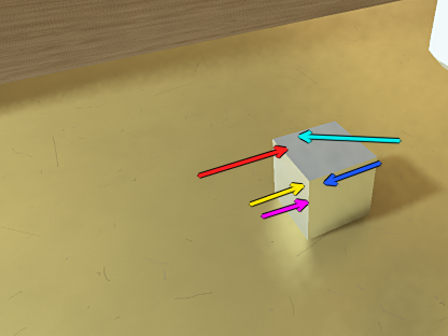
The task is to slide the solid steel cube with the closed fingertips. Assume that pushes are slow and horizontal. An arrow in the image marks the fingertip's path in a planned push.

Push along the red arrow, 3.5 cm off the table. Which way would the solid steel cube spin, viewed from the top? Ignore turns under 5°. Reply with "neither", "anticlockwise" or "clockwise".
clockwise
